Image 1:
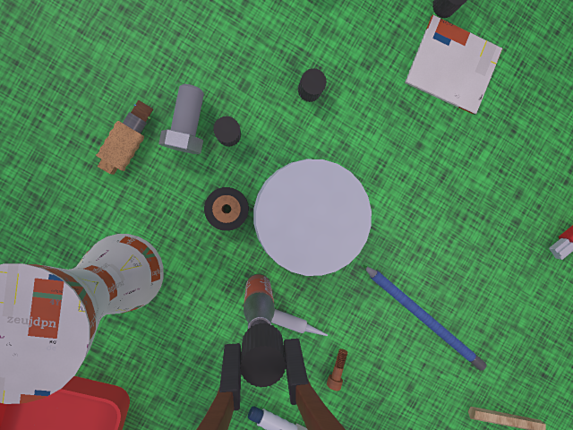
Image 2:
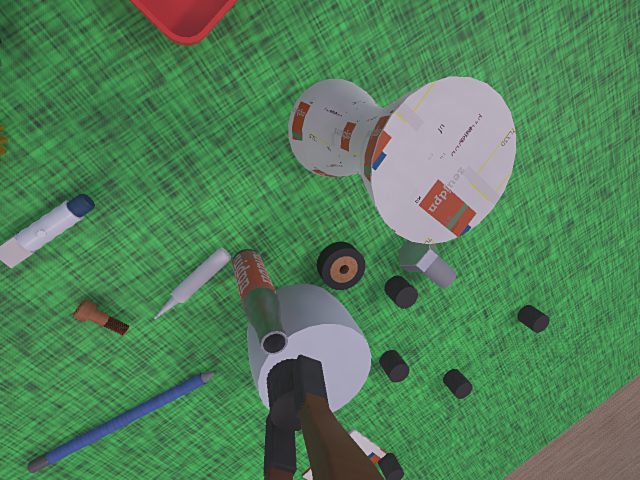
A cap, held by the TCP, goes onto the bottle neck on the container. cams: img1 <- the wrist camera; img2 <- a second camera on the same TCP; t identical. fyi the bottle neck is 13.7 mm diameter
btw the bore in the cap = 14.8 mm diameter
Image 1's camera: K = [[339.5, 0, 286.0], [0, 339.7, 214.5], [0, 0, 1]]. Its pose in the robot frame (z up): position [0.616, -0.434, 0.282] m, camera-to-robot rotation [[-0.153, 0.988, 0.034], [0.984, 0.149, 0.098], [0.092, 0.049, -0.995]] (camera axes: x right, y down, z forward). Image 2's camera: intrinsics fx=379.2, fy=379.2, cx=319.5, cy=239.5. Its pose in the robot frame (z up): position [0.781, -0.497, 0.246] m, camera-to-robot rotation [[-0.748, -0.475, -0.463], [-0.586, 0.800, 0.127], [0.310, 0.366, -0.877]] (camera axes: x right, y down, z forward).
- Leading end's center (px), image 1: [262, 341]
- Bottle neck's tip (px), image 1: [259, 329]
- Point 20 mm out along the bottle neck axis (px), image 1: [260, 344]
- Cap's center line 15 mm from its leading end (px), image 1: [263, 359]
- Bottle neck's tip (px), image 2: [274, 343]
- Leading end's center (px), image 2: [289, 378]
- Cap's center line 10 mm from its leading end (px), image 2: [292, 393]
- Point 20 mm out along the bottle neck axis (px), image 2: [283, 370]
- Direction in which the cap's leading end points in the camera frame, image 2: [-0.20, -0.31, 0.93]
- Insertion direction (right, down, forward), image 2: [-0.31, -0.37, 0.88]
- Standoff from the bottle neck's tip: 22.8 mm
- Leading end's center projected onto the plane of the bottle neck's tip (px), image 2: [278, 346]
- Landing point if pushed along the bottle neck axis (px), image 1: [261, 324]
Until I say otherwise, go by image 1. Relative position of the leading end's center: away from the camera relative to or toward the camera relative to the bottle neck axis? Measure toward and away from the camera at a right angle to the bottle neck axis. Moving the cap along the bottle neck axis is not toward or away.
Toward
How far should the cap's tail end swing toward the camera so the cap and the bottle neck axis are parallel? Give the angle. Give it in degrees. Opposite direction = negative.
7
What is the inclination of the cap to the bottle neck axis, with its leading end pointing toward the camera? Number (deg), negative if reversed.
7
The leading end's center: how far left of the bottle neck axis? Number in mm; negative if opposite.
-1.1
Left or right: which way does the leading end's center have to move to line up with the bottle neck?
Left
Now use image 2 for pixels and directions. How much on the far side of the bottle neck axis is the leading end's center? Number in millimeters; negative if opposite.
2.5
